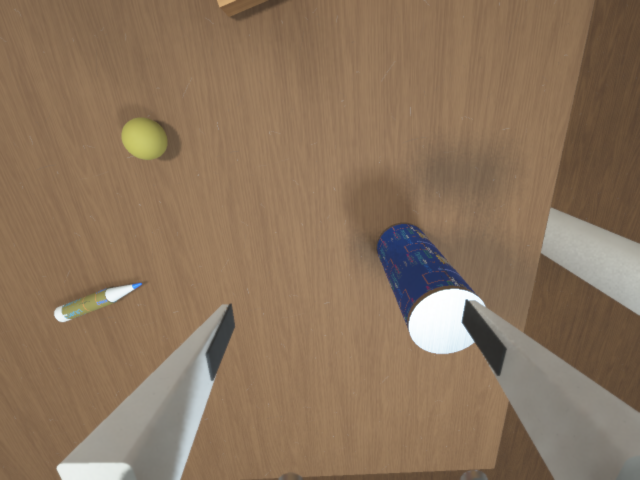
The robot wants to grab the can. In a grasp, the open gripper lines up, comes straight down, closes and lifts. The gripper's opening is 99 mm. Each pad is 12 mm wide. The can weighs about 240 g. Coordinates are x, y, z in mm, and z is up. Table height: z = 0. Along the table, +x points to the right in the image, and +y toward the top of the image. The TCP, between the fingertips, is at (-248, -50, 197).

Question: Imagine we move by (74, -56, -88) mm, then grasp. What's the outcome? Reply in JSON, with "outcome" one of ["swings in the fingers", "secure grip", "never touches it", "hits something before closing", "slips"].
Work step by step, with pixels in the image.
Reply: Open fingertips: (368, 306) and (499, 304)
Their height above the table: 109 mm
Way in: clear.
The fingers overlap it by 25 mm from their tips.
Width at the pads: 52 mm
Once gripped, the pads press on it head-on.
Weight: about 240 g
Center of mass: (419, 275), 3 mm horizontally from the middle of where it's gripped
The pads can hold that.
Answer: {"outcome": "secure grip"}

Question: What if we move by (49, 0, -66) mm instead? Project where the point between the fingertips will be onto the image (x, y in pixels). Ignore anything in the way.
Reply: (417, 250)

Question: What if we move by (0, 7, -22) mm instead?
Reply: (344, 273)

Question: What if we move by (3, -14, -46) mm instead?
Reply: (345, 285)

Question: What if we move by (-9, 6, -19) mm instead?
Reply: (327, 279)
